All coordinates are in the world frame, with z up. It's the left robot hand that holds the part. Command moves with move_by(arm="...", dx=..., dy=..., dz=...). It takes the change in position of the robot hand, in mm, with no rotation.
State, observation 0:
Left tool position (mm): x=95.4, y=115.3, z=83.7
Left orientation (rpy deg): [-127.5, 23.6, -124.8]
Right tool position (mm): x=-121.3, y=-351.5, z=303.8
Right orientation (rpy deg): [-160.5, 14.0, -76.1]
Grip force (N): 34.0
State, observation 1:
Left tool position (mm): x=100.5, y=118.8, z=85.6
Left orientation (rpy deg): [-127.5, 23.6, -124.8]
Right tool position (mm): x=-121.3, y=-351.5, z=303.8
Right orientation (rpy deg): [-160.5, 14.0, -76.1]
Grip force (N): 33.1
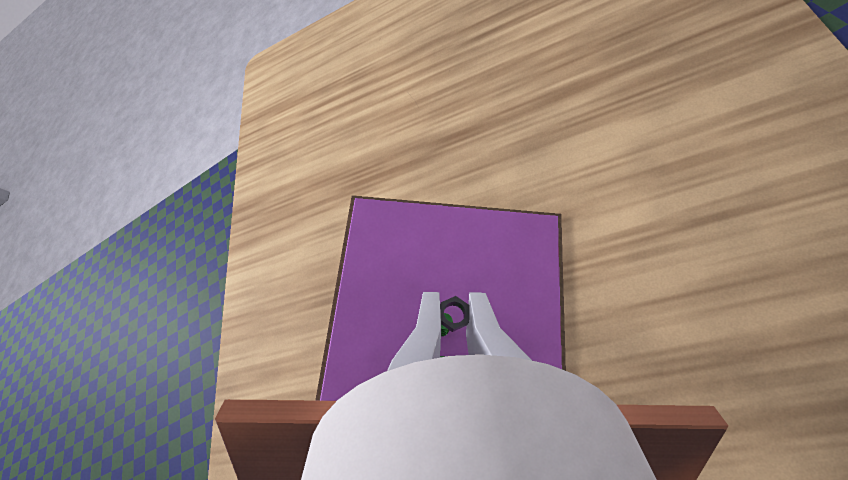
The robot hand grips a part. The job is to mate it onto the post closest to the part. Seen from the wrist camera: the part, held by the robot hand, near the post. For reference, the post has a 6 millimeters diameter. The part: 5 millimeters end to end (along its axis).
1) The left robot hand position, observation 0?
x=95.4, y=115.3, z=83.7
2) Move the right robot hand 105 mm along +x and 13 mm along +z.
move_by(arm="right", dx=105.0, dy=0.0, dz=13.0)
